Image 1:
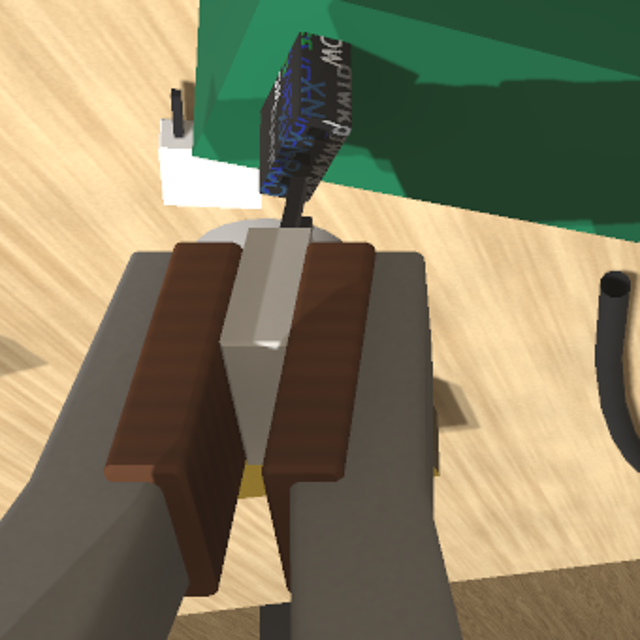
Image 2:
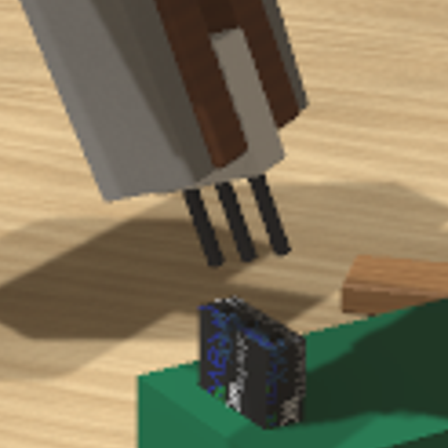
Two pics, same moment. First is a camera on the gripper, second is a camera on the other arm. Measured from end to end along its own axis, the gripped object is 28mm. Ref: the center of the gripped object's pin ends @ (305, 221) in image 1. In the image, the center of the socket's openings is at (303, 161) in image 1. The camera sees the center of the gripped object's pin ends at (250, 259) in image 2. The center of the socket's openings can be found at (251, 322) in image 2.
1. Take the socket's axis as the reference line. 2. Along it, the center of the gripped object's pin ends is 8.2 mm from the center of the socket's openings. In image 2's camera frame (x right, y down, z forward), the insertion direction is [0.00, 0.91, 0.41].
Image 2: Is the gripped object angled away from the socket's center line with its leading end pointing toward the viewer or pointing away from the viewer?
Toward
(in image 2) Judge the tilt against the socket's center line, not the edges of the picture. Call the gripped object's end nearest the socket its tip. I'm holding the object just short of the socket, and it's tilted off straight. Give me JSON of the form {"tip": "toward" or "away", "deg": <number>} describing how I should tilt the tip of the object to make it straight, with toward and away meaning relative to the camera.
{"tip": "away", "deg": 7}
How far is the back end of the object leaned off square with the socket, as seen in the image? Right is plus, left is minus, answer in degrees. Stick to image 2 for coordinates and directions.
-20°
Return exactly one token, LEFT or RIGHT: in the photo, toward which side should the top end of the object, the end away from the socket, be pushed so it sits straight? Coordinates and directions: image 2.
RIGHT
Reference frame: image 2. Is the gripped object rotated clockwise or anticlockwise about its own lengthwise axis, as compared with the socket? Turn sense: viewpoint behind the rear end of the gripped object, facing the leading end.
Anticlockwise
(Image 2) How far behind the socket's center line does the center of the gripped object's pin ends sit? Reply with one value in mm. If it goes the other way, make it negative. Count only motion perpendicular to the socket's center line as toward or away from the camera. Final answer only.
0.6
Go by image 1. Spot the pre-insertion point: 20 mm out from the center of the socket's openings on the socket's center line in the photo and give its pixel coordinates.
(302, 322)
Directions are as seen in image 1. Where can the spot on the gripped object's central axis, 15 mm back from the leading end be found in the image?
(285, 314)
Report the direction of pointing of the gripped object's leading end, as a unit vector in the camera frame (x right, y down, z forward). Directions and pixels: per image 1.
[0.00, -0.69, 0.72]
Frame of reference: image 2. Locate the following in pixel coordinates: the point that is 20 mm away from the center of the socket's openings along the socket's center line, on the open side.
(255, 171)
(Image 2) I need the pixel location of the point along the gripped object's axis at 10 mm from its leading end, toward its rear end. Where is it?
(223, 185)
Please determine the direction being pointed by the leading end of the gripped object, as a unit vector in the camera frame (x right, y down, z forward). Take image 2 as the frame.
[0.34, 0.91, 0.25]
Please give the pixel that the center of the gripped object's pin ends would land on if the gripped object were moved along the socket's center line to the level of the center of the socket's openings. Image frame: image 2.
(248, 320)
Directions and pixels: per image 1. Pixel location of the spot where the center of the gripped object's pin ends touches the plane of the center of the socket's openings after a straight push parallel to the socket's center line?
(305, 157)
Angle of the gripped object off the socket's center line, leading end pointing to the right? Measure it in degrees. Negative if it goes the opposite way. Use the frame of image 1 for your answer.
7
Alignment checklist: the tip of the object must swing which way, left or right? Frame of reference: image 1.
left
